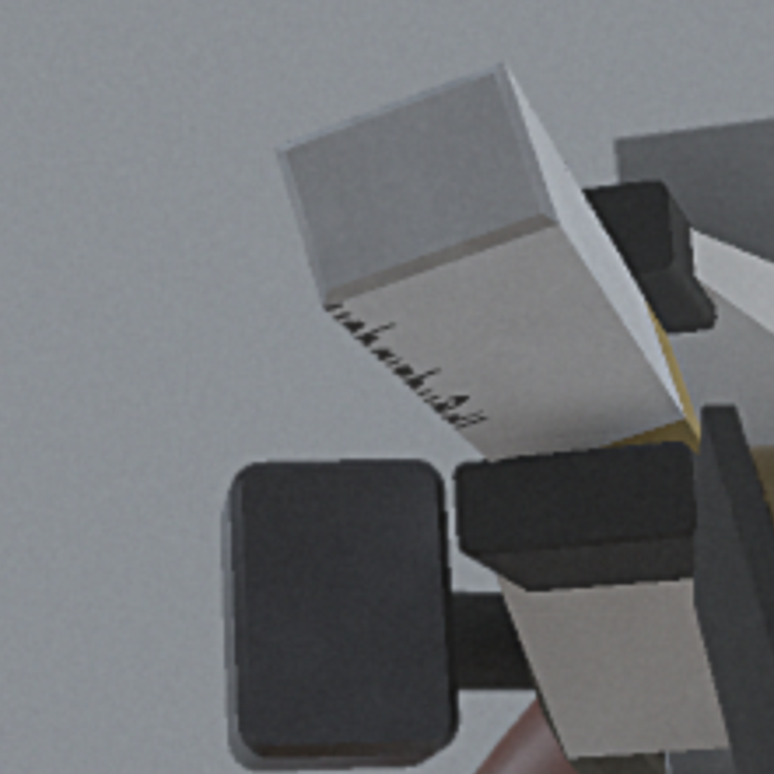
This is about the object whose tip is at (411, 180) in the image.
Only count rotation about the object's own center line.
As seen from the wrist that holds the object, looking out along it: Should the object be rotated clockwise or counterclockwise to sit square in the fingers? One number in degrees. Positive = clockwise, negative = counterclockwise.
-14
